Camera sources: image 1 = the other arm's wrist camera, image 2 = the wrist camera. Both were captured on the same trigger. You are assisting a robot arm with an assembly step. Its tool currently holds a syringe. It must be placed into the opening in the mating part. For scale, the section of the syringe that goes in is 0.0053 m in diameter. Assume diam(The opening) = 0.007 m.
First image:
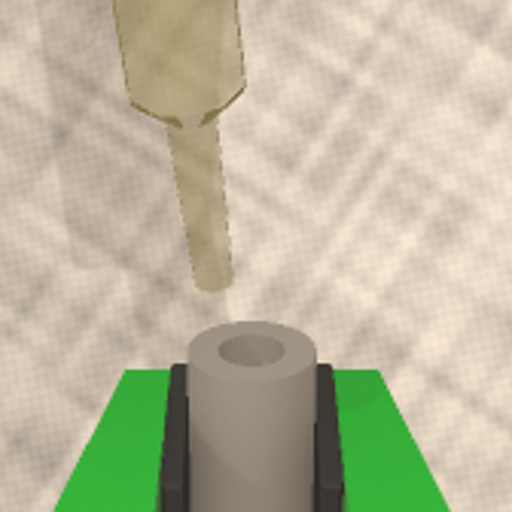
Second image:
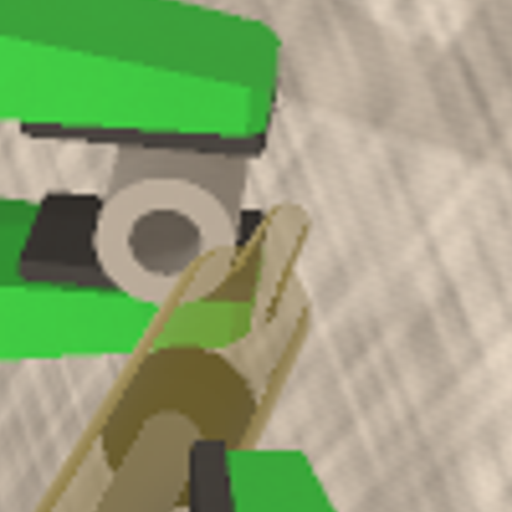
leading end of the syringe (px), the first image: (214, 280)
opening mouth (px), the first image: (251, 350)
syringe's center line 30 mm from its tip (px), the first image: (177, 23)
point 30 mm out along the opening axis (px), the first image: (251, 68)
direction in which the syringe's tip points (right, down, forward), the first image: [0.10, 0.79, 0.60]
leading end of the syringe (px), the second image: (287, 224)
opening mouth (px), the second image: (165, 242)
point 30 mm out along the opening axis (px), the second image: (131, 397)
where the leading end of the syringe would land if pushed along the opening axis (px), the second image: (288, 213)
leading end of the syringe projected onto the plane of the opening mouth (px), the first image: (214, 301)

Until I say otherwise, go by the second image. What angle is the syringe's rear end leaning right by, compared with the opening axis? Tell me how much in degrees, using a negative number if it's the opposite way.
-8

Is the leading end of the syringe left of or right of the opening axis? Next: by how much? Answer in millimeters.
right, 11 mm

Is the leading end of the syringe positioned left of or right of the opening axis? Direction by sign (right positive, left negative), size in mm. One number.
11

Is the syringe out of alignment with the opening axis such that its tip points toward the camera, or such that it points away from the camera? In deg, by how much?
away, 5°

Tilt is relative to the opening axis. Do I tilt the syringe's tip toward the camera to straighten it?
Yes.

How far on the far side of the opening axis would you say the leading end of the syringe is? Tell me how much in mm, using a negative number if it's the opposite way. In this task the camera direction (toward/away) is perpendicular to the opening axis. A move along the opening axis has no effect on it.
-5

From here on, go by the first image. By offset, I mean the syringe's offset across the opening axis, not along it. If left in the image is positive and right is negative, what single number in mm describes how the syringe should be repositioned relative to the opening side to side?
-4 mm

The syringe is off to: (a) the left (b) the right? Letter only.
a
